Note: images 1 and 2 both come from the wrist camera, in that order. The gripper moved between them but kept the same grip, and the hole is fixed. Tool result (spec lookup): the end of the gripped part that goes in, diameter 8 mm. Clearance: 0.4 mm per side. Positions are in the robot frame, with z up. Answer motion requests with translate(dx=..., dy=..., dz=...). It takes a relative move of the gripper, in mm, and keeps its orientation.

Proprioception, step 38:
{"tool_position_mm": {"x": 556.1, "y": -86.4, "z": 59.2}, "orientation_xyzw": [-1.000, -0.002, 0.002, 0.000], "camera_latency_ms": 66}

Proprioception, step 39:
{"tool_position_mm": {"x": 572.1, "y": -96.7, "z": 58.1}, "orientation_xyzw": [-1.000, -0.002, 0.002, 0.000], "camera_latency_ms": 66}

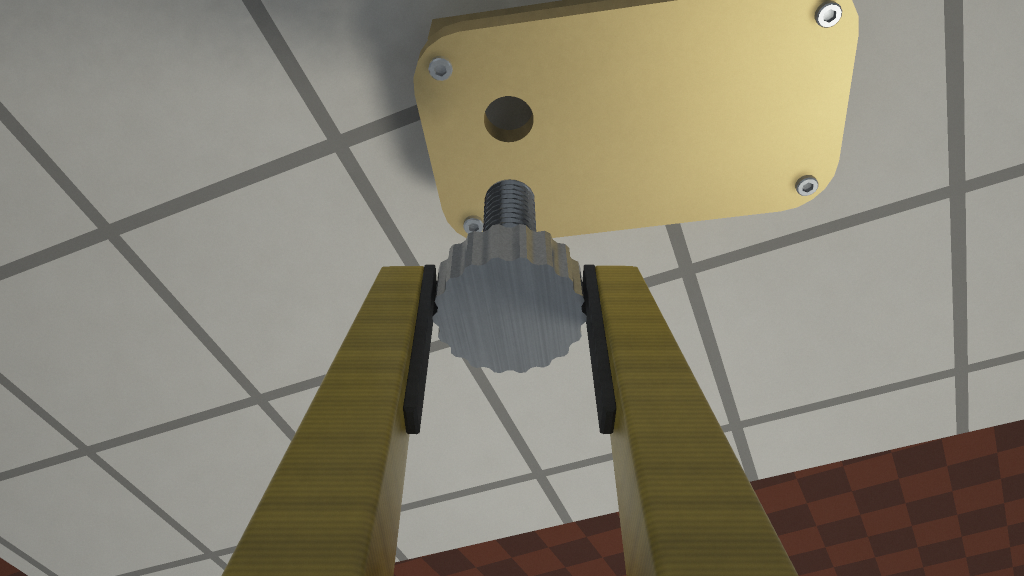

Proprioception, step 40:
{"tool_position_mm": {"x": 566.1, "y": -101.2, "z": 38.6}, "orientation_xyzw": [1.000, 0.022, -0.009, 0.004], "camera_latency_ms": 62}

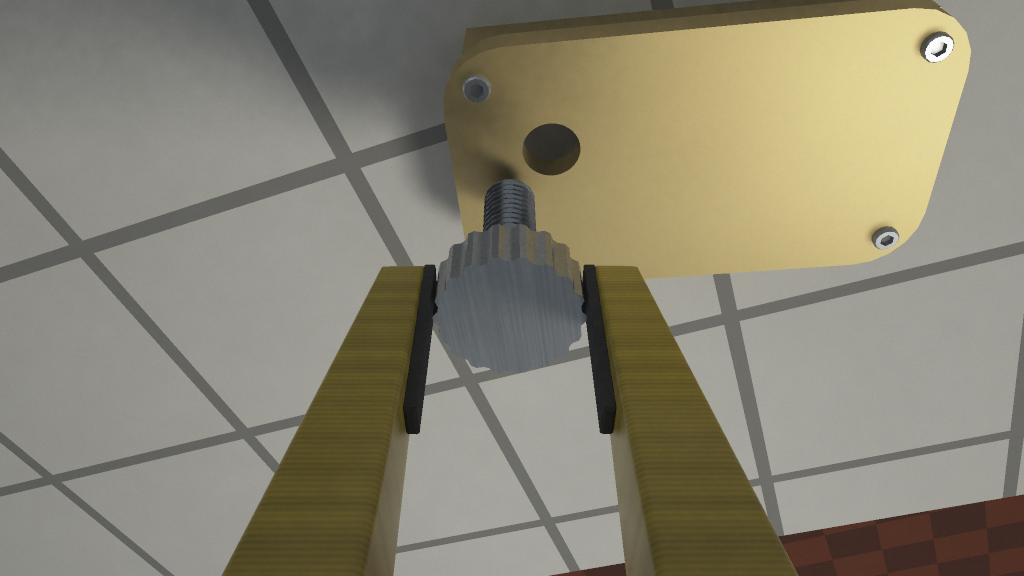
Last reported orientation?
[1.000, 0.022, -0.009, 0.004]
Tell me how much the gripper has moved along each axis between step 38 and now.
{"x": 10.0, "y": -14.8, "z": -20.6}
